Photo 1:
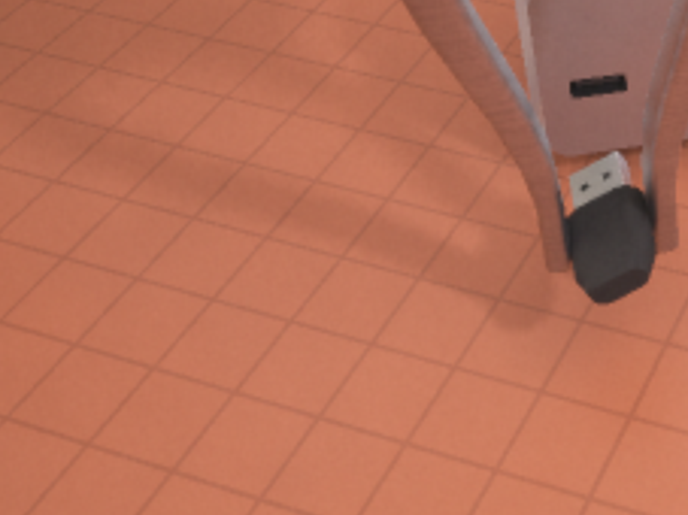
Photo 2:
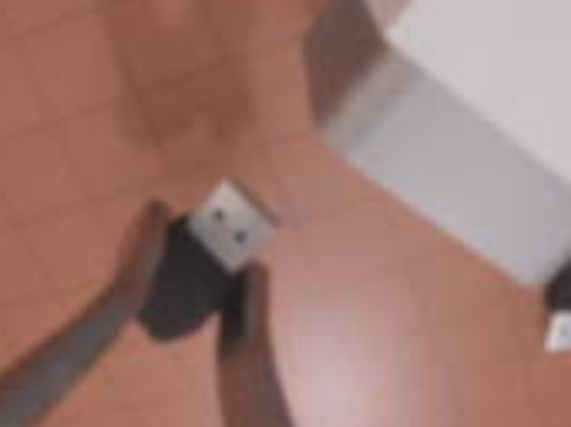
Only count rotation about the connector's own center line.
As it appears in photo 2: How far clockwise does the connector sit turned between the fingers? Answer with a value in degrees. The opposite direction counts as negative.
26
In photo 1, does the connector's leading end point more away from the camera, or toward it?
away
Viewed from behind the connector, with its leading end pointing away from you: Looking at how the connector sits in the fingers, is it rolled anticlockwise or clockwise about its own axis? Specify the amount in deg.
anticlockwise, 26 degrees
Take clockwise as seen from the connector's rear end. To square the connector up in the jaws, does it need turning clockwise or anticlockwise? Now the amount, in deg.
clockwise, 26 degrees
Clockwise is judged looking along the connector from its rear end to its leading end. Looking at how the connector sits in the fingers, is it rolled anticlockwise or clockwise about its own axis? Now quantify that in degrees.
anticlockwise, 26 degrees
